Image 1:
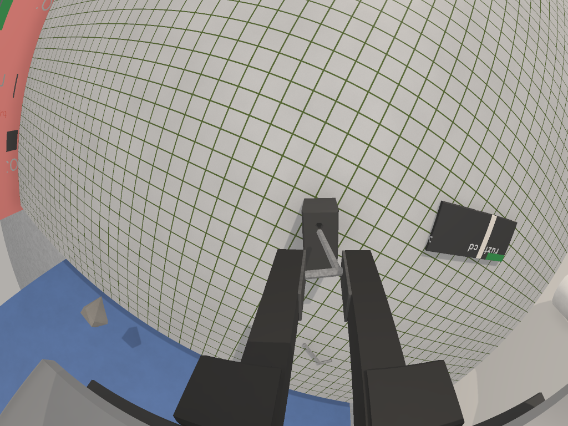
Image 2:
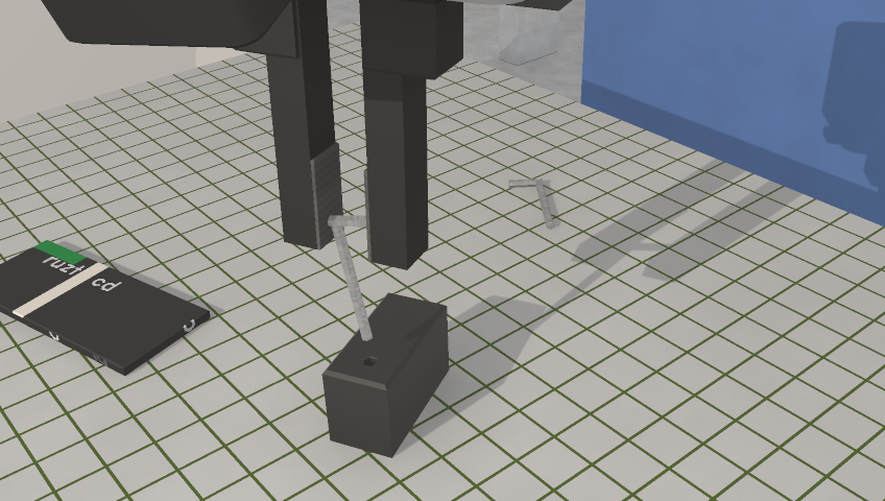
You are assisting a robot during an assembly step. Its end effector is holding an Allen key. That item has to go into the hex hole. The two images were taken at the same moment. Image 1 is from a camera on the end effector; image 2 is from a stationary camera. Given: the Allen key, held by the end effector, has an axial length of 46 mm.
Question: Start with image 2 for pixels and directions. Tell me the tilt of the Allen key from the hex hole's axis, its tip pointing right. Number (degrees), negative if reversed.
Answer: 9

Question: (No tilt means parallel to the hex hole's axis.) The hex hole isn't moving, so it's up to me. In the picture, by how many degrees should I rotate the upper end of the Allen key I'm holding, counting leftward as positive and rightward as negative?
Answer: -9°

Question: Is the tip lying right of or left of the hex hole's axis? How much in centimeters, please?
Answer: 0.0 cm

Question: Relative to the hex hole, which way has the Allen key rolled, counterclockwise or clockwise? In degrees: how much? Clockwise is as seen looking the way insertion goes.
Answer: Hard to tell from this view: somewhere between 20° clockwise and 14° counterclockwise. I'd look again from closer, or from another side.

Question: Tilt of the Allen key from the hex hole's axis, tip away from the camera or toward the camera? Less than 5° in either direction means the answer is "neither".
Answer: Toward

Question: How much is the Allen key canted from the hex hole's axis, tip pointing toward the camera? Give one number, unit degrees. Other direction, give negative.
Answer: 7
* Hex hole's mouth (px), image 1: (319, 226)
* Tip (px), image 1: (319, 231)
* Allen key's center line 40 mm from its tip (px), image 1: (336, 266)
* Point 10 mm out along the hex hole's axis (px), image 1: (319, 232)
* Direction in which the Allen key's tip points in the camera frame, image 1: [-0.09, -0.35, 0.93]
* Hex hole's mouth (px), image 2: (370, 361)
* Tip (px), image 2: (367, 338)
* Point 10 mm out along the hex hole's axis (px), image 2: (368, 337)
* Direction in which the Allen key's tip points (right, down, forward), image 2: [0.20, 0.88, 0.42]
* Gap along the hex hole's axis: 1.0 cm
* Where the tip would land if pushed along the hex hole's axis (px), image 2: (369, 361)
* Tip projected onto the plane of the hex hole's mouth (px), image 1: (319, 225)
